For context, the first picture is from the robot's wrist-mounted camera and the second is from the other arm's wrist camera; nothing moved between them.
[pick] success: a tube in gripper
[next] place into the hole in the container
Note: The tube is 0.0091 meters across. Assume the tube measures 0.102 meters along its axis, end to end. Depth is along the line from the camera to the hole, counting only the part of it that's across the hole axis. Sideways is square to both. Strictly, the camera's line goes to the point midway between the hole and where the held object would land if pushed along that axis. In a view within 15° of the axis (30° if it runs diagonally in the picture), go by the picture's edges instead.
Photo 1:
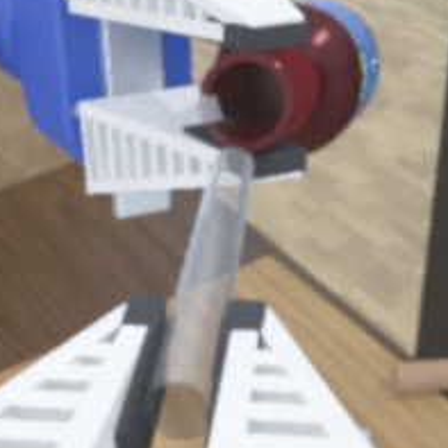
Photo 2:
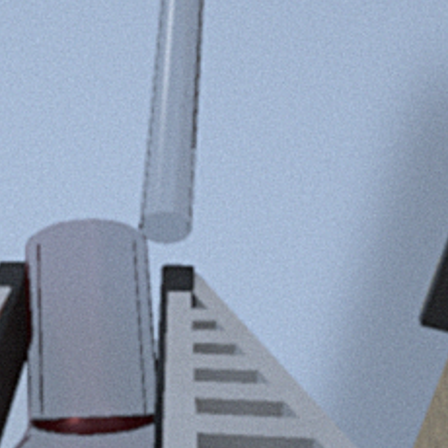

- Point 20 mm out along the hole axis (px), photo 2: (81, 147)
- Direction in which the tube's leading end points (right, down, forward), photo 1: [0.13, -0.51, 0.85]
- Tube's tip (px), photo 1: (233, 167)
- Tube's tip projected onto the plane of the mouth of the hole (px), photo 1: (234, 166)

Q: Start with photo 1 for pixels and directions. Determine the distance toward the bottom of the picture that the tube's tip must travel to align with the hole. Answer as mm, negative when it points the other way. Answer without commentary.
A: -10.6

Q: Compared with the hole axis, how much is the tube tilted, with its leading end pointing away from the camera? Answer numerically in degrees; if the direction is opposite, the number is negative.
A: 5

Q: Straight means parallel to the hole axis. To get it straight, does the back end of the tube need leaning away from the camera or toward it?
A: Away from the camera
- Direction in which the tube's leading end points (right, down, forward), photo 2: [-0.12, 0.87, -0.49]
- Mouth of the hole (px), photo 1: (245, 102)
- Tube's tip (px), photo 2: (165, 228)

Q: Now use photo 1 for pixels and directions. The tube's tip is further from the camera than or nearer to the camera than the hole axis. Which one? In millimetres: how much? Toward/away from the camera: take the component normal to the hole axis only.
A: Further, 9.0 mm

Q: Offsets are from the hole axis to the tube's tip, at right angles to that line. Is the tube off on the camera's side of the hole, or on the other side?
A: the other side
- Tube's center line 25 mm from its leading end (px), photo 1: (224, 206)
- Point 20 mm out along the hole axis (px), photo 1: (221, 114)
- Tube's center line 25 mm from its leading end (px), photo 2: (173, 119)
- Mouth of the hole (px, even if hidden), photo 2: (86, 246)
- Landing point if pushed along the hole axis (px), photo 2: (165, 234)

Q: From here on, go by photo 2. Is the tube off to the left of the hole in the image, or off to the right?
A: It's off to the right.

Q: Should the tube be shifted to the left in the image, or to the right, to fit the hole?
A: It should be shifted to the left.
